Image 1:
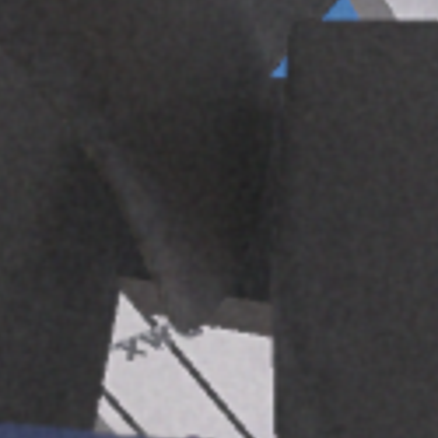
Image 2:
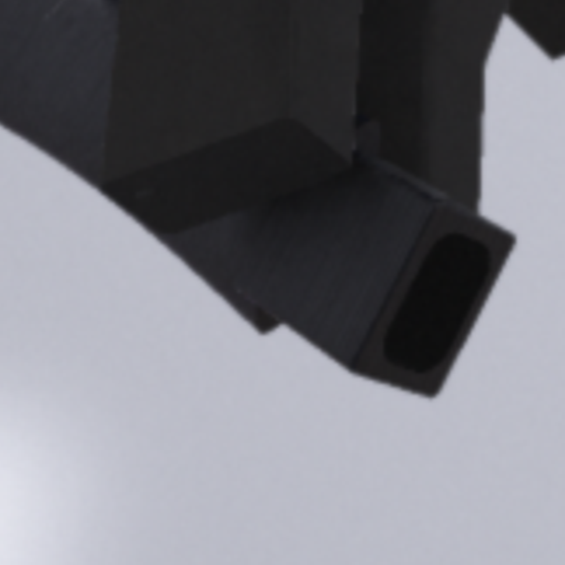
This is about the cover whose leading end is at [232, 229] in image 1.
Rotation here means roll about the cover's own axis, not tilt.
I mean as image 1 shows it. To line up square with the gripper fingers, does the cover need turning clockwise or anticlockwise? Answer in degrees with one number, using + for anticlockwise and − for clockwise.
10.1

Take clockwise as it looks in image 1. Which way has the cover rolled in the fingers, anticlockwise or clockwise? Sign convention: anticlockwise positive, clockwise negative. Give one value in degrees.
-10.1

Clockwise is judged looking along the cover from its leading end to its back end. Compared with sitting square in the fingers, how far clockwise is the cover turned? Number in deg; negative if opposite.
-10.1

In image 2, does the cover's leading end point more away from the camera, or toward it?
toward

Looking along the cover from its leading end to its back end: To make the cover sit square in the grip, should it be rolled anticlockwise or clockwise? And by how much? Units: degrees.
10.1 degrees clockwise
